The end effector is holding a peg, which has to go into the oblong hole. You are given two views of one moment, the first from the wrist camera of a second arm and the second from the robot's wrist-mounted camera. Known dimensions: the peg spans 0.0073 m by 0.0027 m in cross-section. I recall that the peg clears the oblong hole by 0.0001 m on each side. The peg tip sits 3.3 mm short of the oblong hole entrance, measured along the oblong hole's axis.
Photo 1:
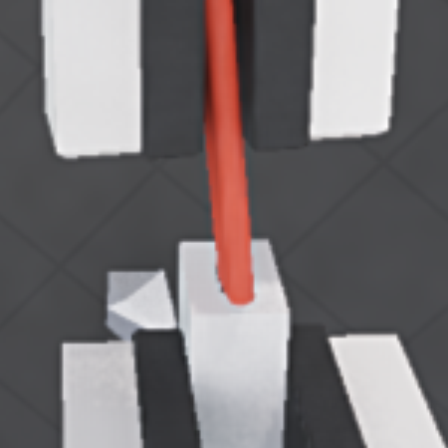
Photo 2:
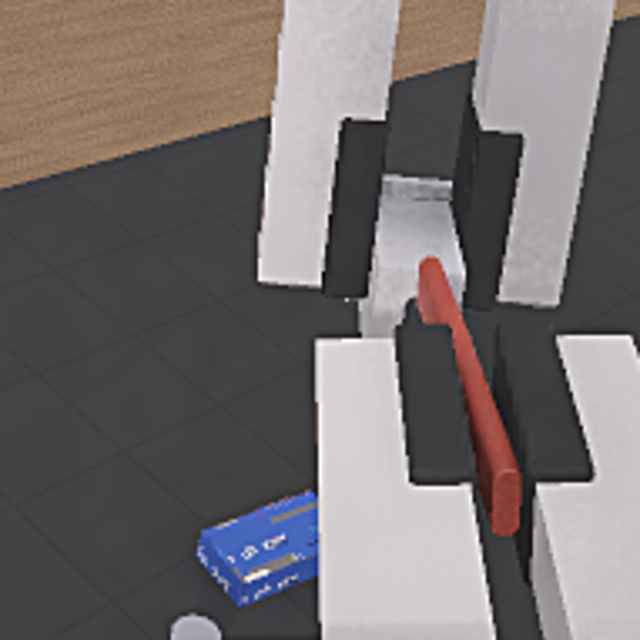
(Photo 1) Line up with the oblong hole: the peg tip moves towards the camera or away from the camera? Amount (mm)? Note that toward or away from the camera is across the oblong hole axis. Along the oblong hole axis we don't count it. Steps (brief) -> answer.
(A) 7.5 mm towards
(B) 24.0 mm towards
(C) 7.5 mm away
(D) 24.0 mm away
Photo 1: tip at [236, 288], oblong hole at [231, 276]
Photo 2: tip at [429, 283], oblong hole at [414, 326]
Let g be the gap along the axis, d the offset away from photo 1's camera, and s the offset to the right in photo 1
s ≈ 0.5 mm
In photo 1 it looks -1.2 mm out along the axis: 0.85 g + 0.53 d = -1.2
In photo 2 it looks -4.5 mm out along the axis: 0.51 g + 0.8 d - 0.33 s = -4.5
Solving: g = 3.3 mm, d = -7.5 mm
Answer: C
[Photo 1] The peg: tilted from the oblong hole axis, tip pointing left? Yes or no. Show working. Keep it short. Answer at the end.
Tip at [236, 288]
30 mm back along its center line: [213, 17]
If it were straight, that would be at [244, 17]
The difference has a component of 30.8 px left
At about 10.69 px/mm, that's 30.8 / 10.69 = 2.9 mm
Its tail end leans asin(2.9 / 30) = 6° that way, so its tip points right
Answer: no
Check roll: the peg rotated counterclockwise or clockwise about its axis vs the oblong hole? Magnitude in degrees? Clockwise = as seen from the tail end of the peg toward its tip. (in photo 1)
counterclockwise, 6°
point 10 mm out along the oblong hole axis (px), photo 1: [233, 196]
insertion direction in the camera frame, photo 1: [0.03, 0.91, 0.41]
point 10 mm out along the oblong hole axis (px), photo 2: [421, 372]
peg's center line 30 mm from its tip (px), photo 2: [485, 442]
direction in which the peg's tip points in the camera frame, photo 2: [-0.11, -0.35, 0.93]
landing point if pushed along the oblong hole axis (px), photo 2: [426, 269]
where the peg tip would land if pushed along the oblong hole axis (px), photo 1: [235, 314]
